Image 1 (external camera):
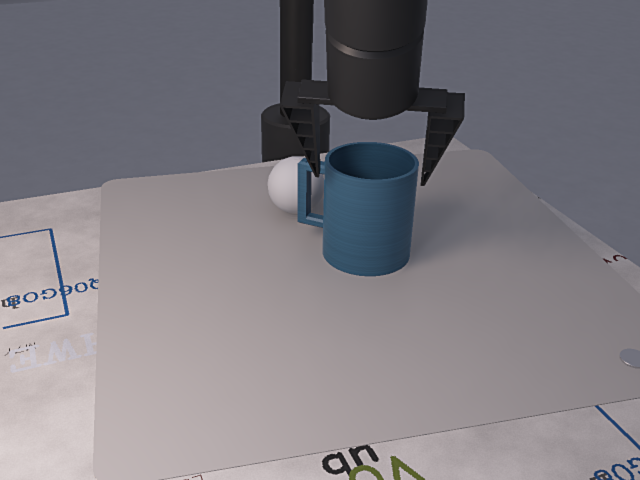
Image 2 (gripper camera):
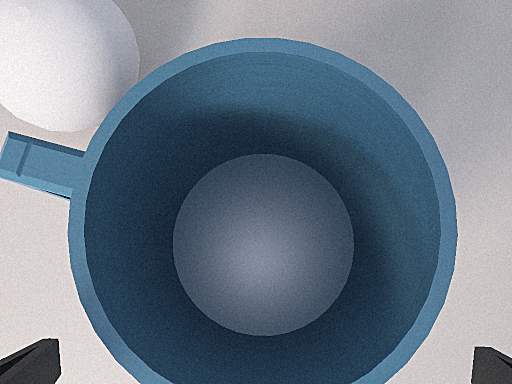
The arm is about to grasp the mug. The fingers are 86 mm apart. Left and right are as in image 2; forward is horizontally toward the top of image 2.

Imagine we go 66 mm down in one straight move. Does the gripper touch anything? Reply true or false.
false
